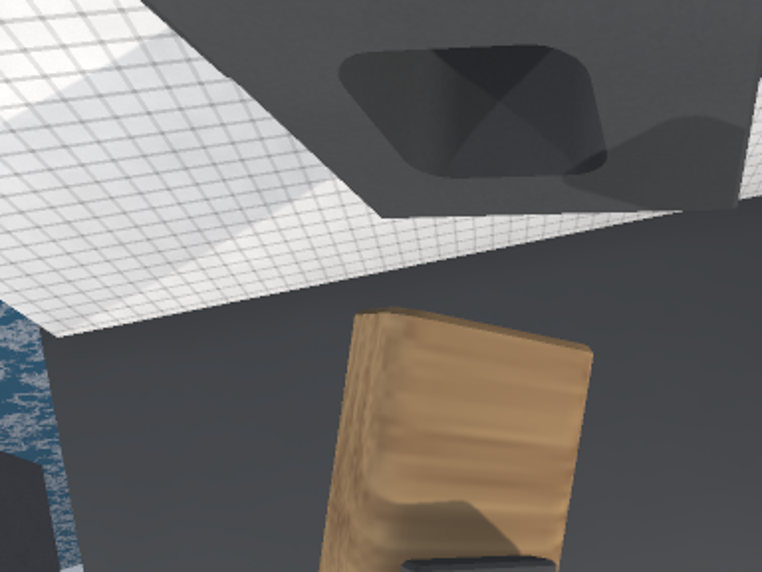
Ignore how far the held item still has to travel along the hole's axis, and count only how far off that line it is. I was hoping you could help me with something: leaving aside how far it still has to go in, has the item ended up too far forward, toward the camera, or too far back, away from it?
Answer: back
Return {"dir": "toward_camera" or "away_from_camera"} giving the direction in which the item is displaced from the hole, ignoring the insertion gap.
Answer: {"dir": "away_from_camera"}
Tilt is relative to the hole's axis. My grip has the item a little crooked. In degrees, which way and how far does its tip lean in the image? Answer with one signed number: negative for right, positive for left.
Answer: -7°
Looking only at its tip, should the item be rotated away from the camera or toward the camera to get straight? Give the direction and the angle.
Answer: Away from the camera, 11°
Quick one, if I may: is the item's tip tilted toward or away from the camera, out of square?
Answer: Toward
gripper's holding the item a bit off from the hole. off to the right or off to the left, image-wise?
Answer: to the left
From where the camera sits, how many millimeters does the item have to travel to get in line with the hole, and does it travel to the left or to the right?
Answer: 1 mm, to the right
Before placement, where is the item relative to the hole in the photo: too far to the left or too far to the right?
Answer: It's too far to the left.
